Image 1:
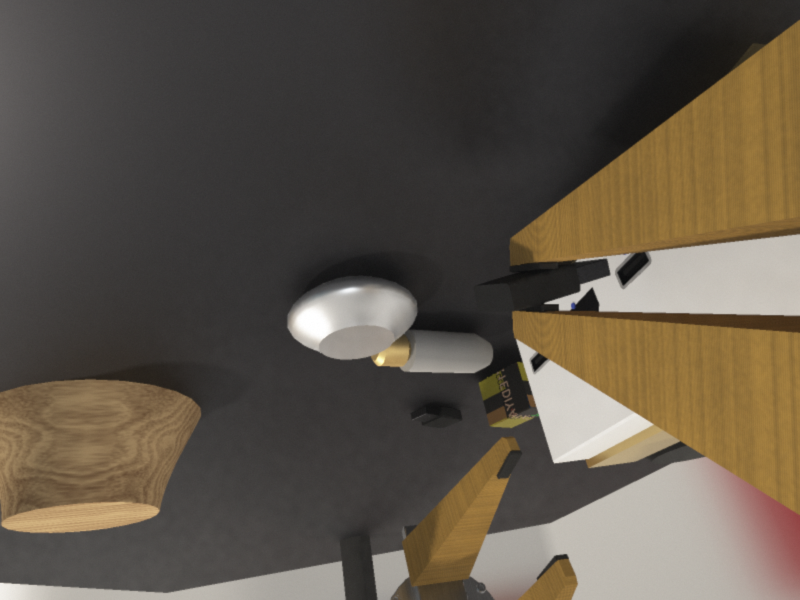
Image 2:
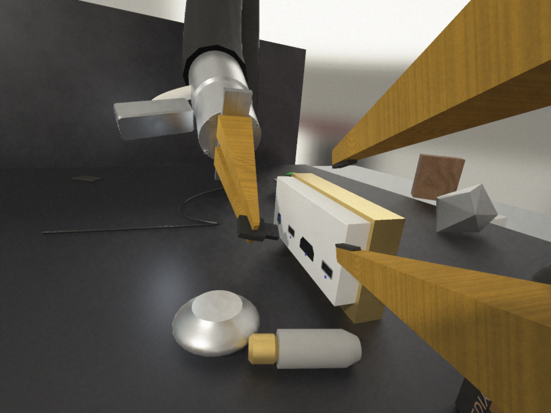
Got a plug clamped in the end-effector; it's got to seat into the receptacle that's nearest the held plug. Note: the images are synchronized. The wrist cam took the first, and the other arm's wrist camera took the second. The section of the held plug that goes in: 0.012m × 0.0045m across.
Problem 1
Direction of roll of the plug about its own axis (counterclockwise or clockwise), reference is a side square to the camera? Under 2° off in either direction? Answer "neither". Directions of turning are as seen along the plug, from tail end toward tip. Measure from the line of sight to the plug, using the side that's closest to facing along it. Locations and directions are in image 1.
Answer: Clockwise
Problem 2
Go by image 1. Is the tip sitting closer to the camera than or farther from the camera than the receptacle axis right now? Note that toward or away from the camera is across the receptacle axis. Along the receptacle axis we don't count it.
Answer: Farther
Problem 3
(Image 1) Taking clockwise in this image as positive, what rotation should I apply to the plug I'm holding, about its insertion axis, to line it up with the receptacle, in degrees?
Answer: -30.9°
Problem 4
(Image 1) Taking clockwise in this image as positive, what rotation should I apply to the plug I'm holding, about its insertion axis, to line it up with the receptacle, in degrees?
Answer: -30.9°
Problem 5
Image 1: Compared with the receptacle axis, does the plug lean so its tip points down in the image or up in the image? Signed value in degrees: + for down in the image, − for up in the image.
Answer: -12.1
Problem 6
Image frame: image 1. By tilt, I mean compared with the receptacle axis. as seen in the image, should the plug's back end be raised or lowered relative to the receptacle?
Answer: it should be raised.
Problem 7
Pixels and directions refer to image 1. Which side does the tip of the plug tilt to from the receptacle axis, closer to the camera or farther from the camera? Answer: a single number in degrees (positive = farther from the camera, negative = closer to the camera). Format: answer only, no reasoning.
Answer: 6.7
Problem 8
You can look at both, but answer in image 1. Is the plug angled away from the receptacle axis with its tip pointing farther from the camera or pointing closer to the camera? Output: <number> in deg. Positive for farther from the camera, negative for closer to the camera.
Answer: 6.7
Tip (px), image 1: (593, 268)
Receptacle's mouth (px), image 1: (632, 266)
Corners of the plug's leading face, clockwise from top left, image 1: (576, 261), (607, 257), (611, 275), (579, 277)
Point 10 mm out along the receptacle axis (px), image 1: (600, 267)
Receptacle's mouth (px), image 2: (291, 231)
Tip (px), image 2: (277, 232)
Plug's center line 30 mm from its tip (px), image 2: (240, 226)
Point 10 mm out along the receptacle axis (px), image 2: (279, 231)
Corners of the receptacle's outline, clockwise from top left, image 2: (288, 225), (294, 231), (293, 237), (288, 230)
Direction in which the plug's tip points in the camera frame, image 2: [0.90, 0.18, 0.40]
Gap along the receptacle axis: 11.6 mm
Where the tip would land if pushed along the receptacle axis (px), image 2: (291, 231)
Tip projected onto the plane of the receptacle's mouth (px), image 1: (630, 267)
